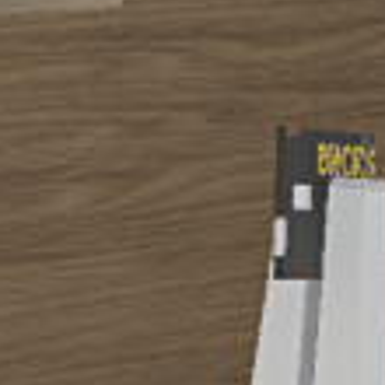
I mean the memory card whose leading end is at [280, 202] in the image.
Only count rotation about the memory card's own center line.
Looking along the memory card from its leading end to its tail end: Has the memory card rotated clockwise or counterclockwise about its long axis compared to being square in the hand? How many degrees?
3.2 deg counterclockwise

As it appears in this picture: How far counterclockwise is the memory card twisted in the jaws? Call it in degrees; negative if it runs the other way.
3.2

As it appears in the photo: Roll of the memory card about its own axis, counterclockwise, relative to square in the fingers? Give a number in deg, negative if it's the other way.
3.2

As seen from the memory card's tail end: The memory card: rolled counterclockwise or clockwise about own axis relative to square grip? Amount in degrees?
3.2 deg clockwise
